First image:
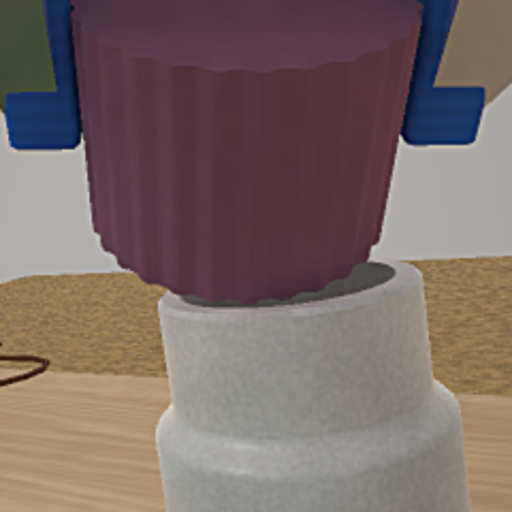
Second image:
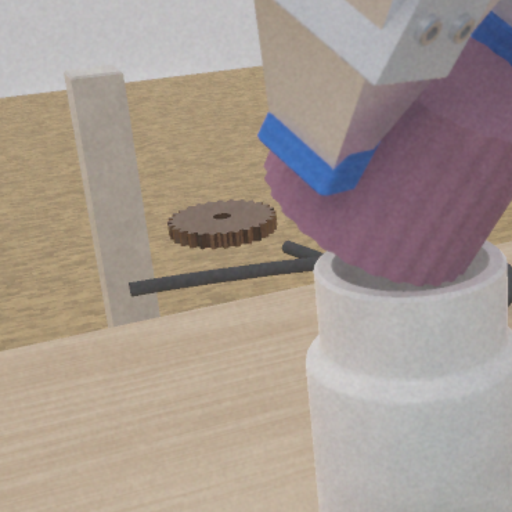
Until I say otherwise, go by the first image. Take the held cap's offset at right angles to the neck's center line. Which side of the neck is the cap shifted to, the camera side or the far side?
The far side, 4 mm.
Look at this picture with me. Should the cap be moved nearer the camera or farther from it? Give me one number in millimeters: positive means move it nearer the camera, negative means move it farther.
+4 mm
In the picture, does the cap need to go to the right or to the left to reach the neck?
It needs to go to the right.
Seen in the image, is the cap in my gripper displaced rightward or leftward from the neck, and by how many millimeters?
Leftward, 6 mm
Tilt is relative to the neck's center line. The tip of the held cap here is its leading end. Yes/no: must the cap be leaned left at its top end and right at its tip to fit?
yes
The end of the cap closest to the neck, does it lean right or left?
It leans left.
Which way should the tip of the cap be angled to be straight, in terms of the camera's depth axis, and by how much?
Toward the camera, 30°
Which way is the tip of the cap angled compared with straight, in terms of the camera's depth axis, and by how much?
Away from the camera, 30°
